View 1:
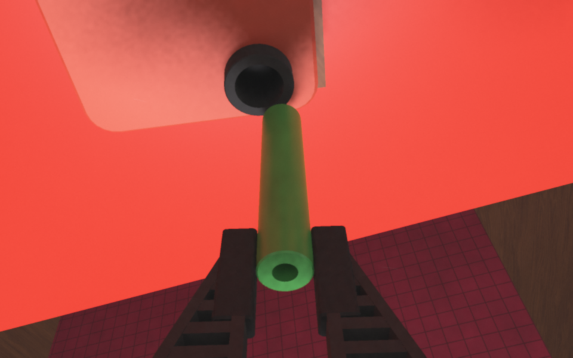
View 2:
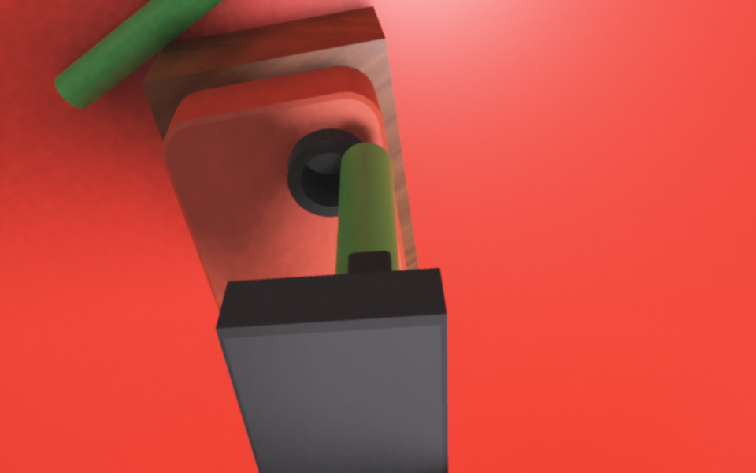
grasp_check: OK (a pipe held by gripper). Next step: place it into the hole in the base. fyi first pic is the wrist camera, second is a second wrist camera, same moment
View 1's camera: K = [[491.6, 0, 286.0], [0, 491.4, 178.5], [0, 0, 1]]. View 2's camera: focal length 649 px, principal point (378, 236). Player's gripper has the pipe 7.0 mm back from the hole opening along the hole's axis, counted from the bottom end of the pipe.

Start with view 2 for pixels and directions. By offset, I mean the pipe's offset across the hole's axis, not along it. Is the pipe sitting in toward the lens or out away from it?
in
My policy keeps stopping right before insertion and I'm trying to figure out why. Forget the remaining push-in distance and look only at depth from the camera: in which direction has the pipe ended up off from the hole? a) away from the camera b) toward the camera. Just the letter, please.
b
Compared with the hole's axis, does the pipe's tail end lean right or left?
left
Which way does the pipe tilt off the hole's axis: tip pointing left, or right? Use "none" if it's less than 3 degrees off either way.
right
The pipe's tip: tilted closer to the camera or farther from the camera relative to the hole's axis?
closer
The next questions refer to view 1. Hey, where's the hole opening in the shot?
(259, 87)
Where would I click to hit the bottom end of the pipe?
(281, 121)
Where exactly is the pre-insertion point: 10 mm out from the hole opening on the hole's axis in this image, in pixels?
(260, 102)
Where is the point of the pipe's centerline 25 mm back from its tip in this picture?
(282, 161)
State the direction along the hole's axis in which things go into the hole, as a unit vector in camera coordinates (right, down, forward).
[-0.08, -0.65, 0.75]
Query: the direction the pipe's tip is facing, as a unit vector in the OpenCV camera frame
[-0.02, -0.59, 0.81]
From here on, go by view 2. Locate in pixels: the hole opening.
(331, 180)
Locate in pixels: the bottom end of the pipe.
(366, 165)
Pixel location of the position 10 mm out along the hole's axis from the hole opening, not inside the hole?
(332, 197)
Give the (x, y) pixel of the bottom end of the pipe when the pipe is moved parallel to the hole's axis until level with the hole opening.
(364, 153)
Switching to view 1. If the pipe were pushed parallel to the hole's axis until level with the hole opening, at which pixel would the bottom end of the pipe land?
(280, 110)
